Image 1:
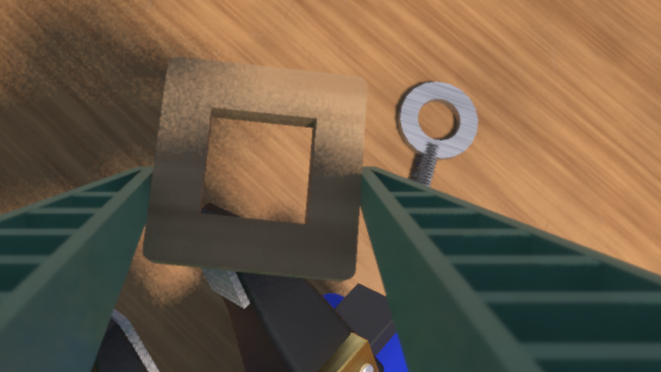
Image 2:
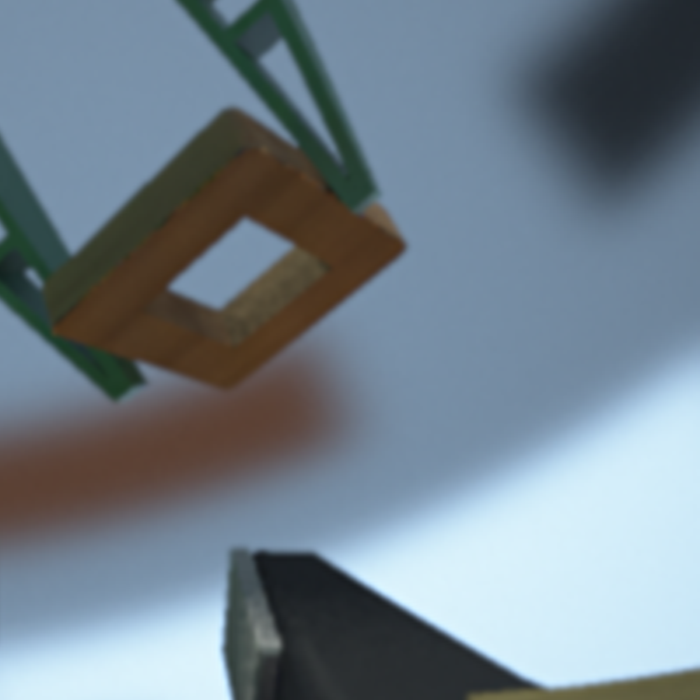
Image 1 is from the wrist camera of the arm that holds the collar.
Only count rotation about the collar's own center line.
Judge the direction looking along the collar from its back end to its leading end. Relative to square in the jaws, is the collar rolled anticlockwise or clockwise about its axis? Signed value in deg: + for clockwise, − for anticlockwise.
5
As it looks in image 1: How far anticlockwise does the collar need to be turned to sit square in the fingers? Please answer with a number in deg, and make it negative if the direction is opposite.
5
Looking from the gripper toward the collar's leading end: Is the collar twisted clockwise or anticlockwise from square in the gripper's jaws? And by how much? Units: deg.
5° clockwise
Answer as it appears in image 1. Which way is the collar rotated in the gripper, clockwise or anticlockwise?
Clockwise
